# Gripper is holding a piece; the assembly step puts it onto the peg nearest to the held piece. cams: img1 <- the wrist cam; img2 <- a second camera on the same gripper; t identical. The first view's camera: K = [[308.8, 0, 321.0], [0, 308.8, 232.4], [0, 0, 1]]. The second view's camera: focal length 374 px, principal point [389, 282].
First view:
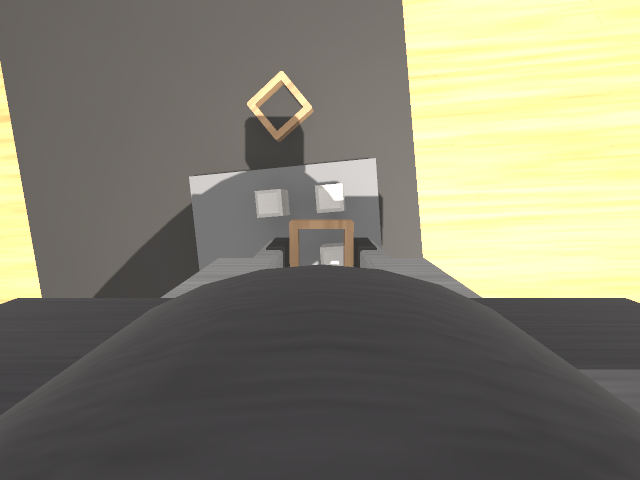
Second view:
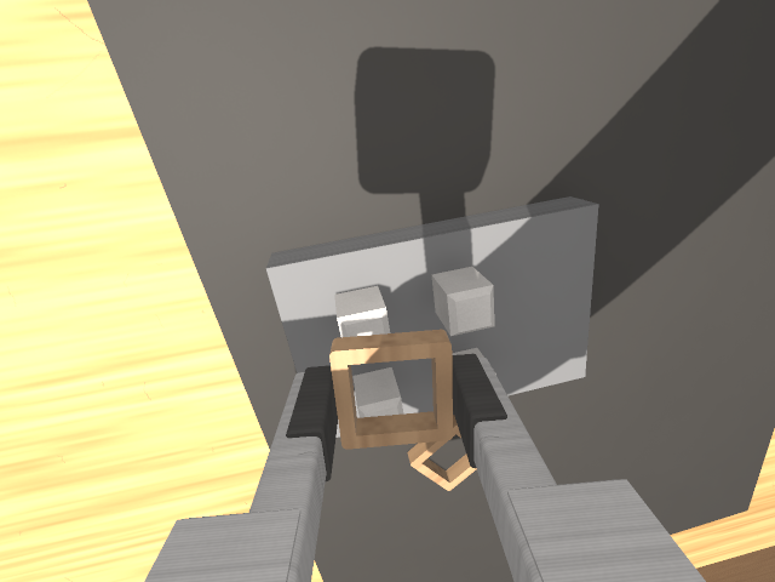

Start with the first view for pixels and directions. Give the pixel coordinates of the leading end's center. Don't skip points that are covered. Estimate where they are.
[321, 249]

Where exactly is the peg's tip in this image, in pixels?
[333, 260]

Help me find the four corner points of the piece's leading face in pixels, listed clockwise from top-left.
[290, 218], [352, 218], [351, 278], [291, 278]

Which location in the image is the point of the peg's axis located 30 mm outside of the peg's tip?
[328, 272]

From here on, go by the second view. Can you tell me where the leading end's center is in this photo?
[392, 382]

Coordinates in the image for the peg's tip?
[366, 337]

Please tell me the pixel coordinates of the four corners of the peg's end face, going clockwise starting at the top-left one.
[345, 325], [381, 317], [387, 348], [351, 356]

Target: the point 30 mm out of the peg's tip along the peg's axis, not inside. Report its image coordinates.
[381, 401]

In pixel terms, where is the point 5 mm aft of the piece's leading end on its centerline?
[393, 392]

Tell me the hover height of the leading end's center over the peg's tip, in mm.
12.8

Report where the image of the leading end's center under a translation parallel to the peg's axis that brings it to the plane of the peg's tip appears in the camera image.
[385, 357]

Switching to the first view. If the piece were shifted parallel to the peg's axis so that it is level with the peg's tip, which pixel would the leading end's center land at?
[324, 245]

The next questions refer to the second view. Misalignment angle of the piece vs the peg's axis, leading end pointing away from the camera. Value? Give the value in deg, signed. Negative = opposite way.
4

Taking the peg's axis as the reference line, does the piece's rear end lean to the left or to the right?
Left

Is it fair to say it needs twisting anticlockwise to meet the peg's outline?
Yes

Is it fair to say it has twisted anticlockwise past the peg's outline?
No

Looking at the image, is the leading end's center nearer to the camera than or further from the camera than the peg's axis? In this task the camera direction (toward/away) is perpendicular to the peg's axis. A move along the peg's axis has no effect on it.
Further

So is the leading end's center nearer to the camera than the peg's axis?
No

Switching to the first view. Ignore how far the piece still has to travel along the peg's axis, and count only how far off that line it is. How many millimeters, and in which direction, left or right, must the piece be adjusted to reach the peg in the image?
5.4 mm, right
